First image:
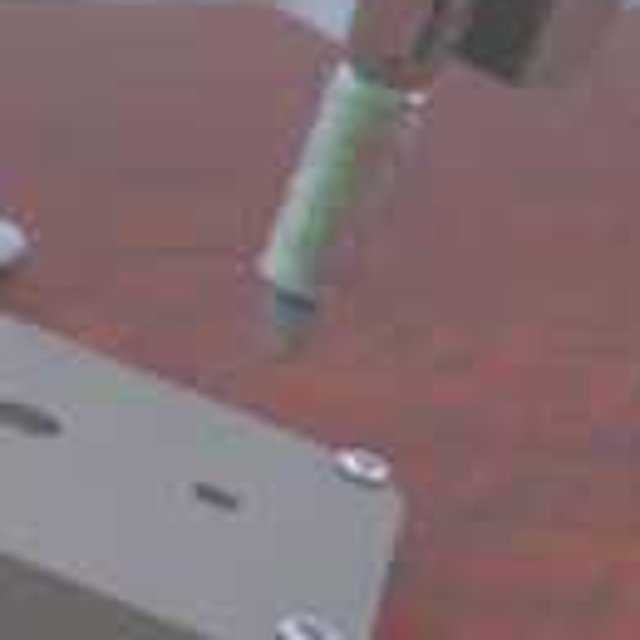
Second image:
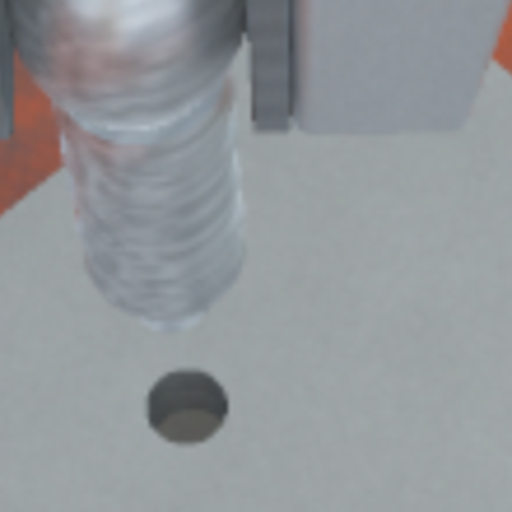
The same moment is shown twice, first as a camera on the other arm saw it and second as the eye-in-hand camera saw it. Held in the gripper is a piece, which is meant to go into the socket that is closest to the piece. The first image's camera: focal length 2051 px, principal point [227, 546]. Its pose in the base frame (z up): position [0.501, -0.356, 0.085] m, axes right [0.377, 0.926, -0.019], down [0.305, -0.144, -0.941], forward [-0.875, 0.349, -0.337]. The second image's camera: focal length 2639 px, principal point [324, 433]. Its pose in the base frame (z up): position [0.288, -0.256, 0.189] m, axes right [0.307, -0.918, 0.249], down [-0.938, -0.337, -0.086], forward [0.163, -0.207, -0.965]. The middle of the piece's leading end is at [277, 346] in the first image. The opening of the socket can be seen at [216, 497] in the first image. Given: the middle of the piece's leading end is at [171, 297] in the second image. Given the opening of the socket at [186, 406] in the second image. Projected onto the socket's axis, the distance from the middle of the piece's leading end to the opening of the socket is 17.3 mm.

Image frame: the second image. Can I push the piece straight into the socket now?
Yes. It's lined up and straight, so guide it straight in.
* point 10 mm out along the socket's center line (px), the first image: [251, 410]
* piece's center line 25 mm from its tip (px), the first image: [371, 109]
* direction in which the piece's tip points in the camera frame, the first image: [-0.35, 0.86, 0.37]
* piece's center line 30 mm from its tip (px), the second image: [136, 45]
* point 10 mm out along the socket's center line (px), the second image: [178, 346]
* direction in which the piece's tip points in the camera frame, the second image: [0.00, 0.36, 0.93]
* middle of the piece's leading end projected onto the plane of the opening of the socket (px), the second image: [186, 406]
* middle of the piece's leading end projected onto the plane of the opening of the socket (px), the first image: [216, 497]
